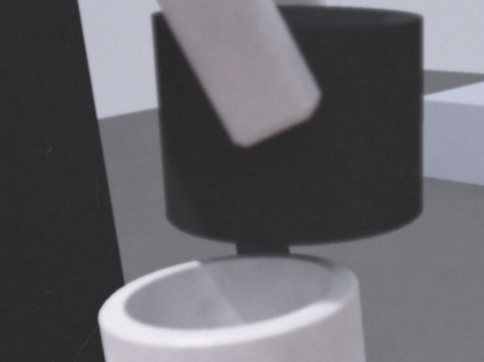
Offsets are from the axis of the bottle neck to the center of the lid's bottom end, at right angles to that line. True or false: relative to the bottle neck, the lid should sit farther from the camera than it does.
False
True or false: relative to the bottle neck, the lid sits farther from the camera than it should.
True
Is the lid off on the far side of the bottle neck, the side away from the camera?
Yes
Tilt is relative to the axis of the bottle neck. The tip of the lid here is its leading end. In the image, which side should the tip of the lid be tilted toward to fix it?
Right
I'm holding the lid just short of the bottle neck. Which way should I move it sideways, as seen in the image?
Left.
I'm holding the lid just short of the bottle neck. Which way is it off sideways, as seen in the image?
Right.
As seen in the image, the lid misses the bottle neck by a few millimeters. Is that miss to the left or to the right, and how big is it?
To the right, 10.7 mm
